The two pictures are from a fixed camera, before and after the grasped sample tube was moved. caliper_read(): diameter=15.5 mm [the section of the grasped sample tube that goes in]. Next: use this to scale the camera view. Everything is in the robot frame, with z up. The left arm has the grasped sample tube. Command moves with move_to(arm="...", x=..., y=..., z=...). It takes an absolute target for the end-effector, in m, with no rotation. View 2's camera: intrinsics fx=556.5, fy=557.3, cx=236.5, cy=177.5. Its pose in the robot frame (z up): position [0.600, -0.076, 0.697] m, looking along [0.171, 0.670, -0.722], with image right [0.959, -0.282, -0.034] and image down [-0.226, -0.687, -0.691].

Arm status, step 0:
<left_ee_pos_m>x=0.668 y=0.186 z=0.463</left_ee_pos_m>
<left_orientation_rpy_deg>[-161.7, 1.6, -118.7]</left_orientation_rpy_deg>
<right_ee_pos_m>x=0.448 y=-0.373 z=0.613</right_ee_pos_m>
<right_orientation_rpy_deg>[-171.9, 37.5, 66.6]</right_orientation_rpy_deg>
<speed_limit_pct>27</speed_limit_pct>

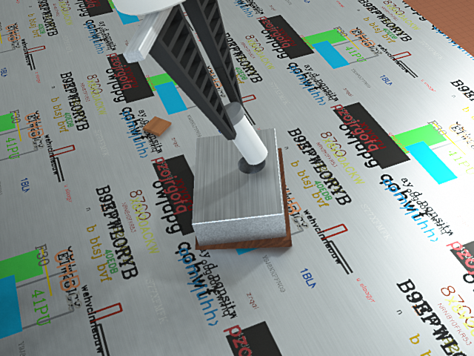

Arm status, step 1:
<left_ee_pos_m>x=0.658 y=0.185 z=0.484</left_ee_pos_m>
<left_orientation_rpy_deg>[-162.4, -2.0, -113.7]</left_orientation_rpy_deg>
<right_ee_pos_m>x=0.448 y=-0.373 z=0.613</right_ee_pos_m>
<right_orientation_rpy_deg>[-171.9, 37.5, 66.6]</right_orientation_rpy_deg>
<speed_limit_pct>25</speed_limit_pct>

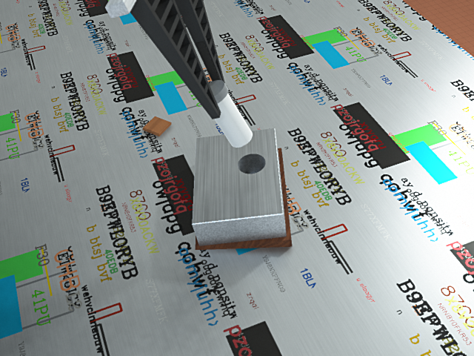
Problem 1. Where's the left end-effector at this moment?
x=0.658 y=0.185 z=0.484

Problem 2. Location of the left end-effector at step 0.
x=0.668 y=0.186 z=0.463

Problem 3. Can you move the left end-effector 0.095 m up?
move_to(arm="left", x=0.658, y=0.185, z=0.579)
